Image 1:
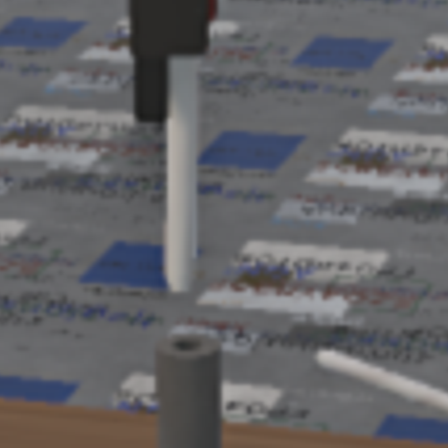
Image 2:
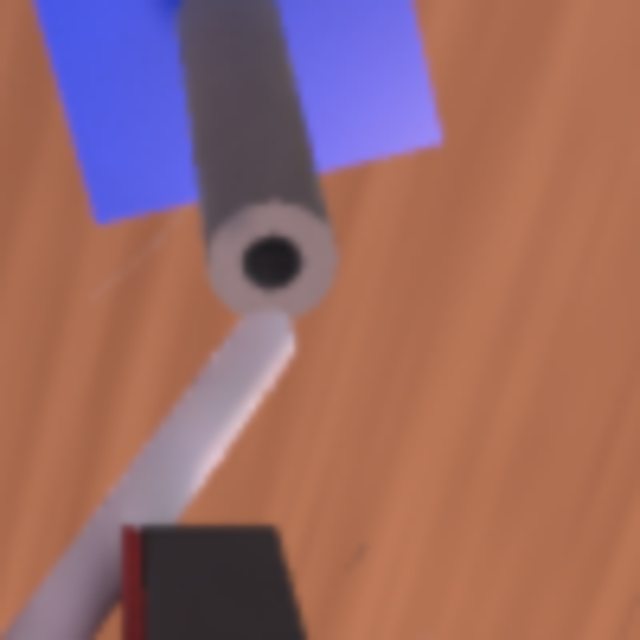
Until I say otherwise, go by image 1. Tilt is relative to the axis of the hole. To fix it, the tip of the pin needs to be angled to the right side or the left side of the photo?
It needs to be angled to the right side.
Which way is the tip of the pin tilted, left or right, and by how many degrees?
Left, 2 degrees
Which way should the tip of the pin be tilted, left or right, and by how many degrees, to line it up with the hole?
Right, 2 degrees
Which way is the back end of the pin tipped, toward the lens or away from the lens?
Away from the lens
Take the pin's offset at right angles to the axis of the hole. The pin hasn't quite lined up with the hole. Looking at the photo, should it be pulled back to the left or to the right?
It should be pulled back to the right.
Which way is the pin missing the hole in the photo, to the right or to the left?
It's missing it to the left.
